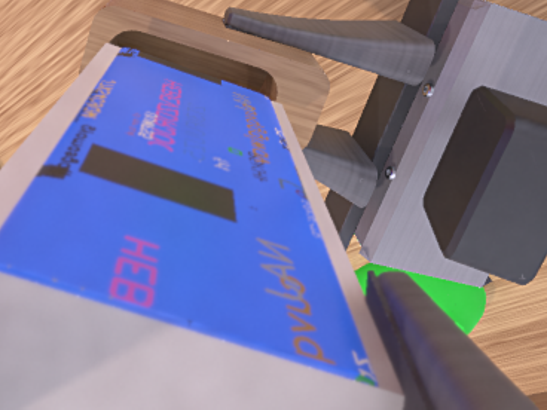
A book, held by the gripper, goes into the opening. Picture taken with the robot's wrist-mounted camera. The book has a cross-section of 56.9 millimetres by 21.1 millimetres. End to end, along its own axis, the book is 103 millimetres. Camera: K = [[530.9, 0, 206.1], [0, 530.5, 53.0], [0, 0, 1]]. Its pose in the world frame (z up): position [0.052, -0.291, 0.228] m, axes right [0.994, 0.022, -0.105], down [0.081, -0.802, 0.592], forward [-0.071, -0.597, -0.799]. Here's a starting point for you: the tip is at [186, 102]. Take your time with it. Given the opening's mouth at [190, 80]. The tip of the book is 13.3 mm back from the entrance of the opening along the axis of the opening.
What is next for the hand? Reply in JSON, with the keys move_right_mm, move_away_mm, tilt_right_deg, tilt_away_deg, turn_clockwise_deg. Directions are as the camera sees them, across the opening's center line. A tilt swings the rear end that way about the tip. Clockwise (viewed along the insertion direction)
{"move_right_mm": 0.5, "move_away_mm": -2.8, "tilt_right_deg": 0, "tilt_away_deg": 2, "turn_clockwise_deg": -3}
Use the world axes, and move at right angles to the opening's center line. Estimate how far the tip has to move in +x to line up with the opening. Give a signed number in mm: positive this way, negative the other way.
+1
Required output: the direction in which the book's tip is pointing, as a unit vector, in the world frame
[-0.09, -0.39, -0.92]
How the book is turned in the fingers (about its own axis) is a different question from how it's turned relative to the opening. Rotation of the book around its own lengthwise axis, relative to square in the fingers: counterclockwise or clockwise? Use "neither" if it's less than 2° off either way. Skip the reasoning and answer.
clockwise
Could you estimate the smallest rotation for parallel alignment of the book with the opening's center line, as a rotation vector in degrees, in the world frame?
[2, 0, 0]
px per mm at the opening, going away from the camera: 2.9
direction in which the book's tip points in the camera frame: [0.00, -0.24, 0.97]
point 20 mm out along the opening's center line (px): [188, 102]
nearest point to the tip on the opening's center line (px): [188, 94]
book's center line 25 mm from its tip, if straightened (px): [182, 137]
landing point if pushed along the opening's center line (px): [187, 88]
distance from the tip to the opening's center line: 3 mm
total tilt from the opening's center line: 2°
